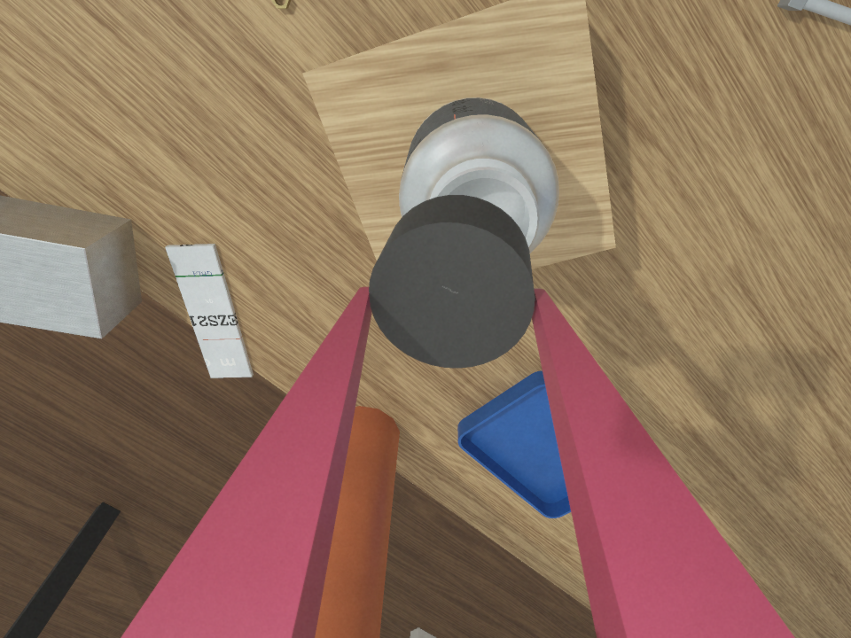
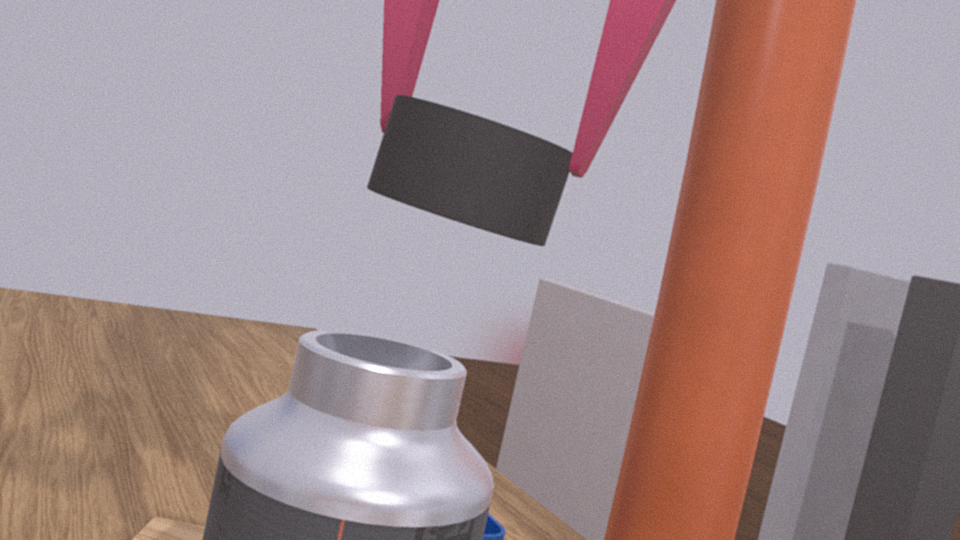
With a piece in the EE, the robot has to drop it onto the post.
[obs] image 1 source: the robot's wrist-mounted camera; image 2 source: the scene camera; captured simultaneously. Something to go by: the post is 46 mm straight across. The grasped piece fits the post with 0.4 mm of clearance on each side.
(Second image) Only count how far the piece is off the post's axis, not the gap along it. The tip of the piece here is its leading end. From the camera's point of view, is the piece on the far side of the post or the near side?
The near side
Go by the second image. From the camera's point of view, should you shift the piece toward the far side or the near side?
The far side
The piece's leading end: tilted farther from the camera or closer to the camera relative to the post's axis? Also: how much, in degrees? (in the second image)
Farther, 1.7°
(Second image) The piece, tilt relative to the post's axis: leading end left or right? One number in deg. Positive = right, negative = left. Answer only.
-5.6
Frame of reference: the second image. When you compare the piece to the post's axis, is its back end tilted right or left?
Right
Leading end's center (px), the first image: (456, 265)
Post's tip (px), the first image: (483, 224)
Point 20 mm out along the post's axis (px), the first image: (486, 243)
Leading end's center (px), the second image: (456, 217)
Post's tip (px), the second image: (384, 351)
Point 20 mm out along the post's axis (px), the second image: (400, 279)
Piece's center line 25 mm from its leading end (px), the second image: (485, 126)
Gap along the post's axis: 39.7 mm
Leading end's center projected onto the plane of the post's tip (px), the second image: (424, 362)
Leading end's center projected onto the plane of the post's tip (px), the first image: (454, 224)
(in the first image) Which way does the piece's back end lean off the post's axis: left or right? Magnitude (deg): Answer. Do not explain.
Left, 5.8°
